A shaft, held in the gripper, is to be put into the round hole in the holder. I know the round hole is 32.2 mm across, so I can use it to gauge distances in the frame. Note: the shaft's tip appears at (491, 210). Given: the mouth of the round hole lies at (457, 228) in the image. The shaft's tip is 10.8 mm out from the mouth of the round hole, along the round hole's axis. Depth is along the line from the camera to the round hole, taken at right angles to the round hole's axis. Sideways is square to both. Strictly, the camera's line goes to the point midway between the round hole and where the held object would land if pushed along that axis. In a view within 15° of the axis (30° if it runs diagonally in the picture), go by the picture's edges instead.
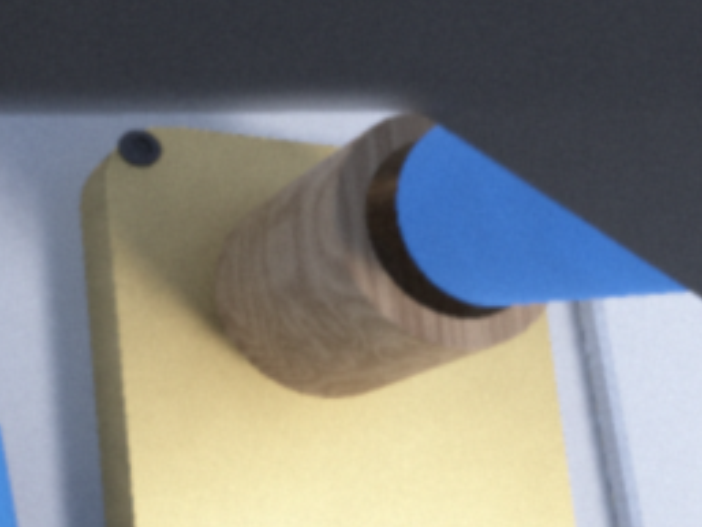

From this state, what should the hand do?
Swing the shaft's rear end 8° up in the image and 7° away from the camera, pivoting on its tip. Then guide it straight in.
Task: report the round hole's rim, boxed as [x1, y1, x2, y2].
[364, 138, 538, 318]
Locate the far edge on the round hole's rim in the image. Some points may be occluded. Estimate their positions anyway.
(524, 193)
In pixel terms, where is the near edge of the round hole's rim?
(381, 267)
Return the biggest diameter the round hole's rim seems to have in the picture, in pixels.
194
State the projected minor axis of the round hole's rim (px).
158
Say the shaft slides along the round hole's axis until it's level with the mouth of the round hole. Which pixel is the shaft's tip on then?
(457, 228)
